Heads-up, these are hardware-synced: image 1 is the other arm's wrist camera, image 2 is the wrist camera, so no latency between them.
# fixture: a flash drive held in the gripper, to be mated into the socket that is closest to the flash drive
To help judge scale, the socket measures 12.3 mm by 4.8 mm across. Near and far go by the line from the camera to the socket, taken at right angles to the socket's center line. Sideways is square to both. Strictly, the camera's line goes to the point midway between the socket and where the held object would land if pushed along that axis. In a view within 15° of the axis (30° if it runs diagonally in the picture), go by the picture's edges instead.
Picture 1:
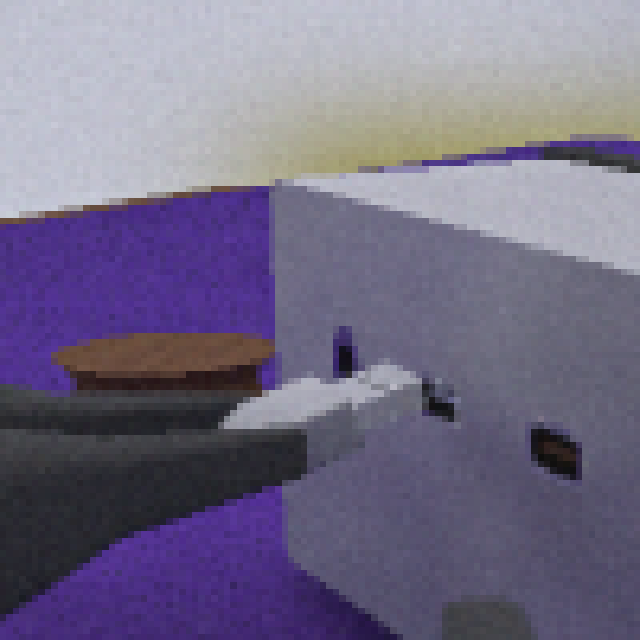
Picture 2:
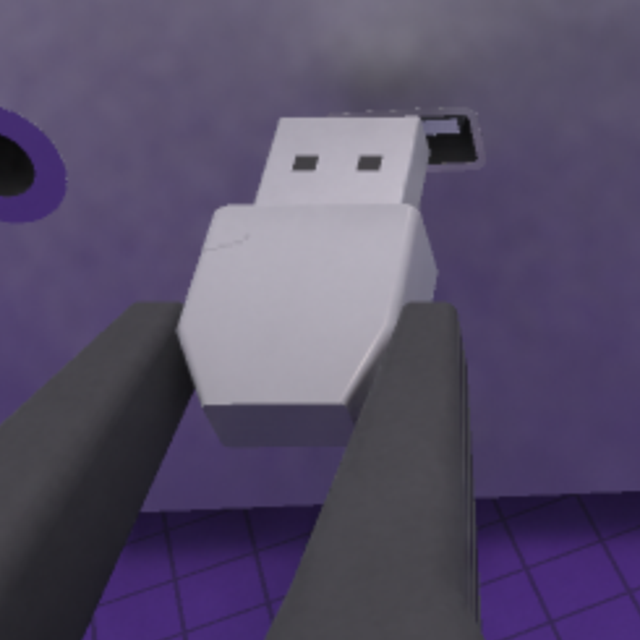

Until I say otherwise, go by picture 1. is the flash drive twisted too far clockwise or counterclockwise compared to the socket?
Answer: clockwise
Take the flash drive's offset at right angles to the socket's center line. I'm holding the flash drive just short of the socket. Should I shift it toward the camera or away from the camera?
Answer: I should shift it toward the camera.
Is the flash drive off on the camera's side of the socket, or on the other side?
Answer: the other side
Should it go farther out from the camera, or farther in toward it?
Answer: Farther in toward the camera, 1.9 mm.
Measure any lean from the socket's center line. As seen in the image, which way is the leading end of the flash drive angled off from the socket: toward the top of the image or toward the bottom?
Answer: top
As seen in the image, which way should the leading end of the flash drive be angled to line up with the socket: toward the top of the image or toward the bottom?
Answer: bottom
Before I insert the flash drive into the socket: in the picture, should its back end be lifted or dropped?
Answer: Lifted
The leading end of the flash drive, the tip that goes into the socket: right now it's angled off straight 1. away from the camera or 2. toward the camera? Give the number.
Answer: 2
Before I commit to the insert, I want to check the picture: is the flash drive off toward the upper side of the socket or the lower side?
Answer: It's off toward the upper side in the picture.
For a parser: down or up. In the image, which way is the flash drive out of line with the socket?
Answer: up
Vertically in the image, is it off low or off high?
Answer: High
